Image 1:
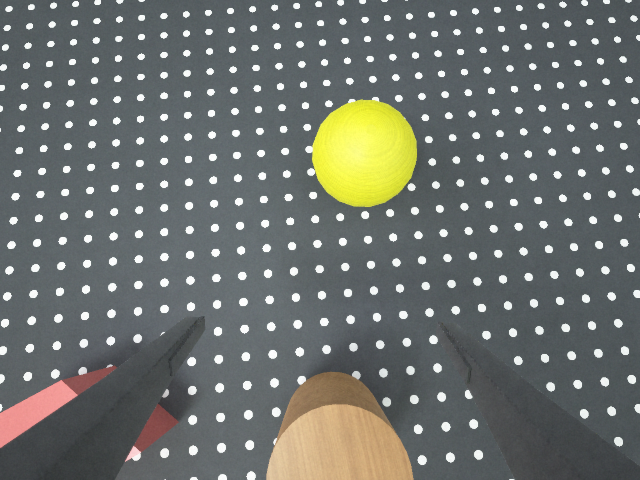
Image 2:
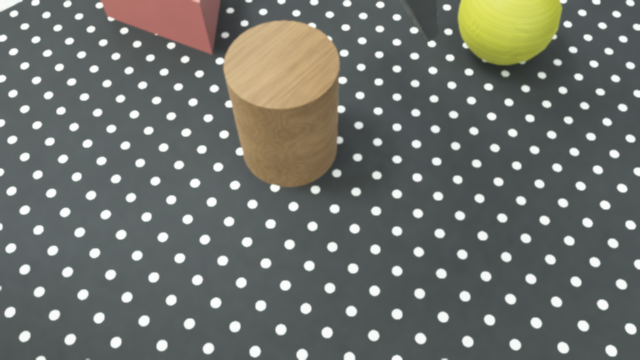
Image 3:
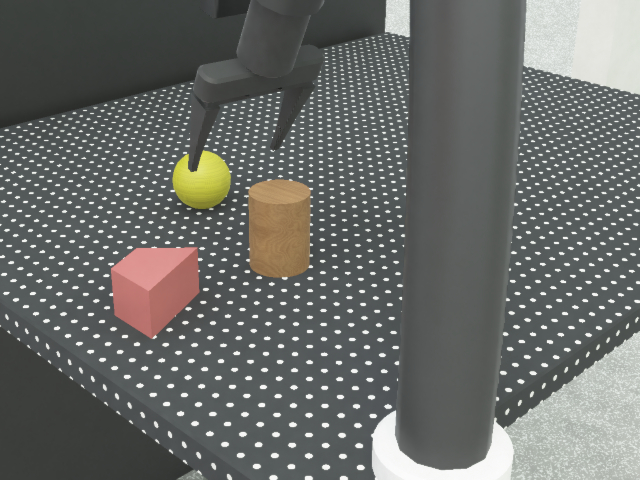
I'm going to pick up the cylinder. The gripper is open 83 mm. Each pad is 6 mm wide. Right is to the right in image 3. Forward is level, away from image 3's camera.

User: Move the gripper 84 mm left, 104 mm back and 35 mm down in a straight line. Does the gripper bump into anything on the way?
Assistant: No
